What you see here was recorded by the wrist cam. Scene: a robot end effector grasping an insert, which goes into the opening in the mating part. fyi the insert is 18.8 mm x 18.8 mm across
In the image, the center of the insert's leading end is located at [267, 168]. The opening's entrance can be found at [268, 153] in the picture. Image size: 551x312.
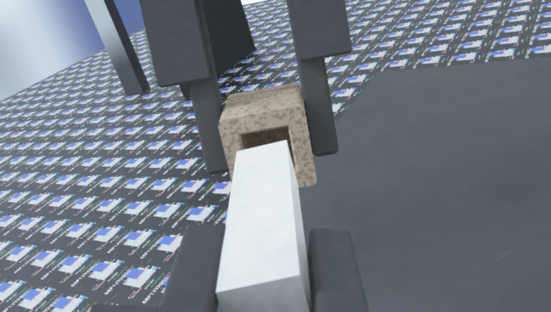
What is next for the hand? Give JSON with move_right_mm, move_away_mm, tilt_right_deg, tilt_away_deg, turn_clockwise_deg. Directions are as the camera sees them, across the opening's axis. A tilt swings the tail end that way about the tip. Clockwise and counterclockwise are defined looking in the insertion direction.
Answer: {"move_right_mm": 0.0, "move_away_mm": -0.1, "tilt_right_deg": -1, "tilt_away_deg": 0, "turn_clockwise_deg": 3}
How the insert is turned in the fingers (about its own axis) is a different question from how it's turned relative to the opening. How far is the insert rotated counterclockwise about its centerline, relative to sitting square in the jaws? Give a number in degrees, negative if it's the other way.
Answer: 16.1
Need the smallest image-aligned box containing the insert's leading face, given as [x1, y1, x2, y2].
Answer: [236, 139, 297, 195]
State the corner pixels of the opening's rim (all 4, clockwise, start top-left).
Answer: [240, 135], [287, 127], [296, 171], [250, 178]
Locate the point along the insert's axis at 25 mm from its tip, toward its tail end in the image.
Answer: [267, 199]
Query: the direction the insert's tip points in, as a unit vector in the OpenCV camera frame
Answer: [-0.01, -0.39, 0.92]
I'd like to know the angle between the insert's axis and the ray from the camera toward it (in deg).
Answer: 24.2°
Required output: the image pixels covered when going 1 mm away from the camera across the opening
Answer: 2.3
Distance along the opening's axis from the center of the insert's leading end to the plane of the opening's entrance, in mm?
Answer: 14.7 mm
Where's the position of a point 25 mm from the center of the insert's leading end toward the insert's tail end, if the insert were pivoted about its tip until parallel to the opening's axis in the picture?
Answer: [266, 199]
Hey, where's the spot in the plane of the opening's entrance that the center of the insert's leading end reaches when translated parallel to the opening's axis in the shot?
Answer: [268, 153]
